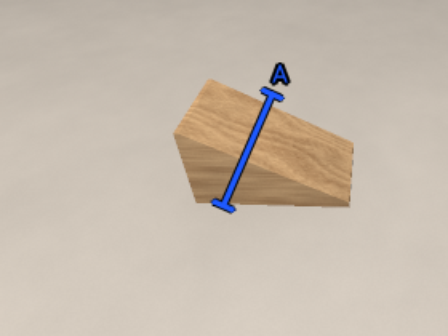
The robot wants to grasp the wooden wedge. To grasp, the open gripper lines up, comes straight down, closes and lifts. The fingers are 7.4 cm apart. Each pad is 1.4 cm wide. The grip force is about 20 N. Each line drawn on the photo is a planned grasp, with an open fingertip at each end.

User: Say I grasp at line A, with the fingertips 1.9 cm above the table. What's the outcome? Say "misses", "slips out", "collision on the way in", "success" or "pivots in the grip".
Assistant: success
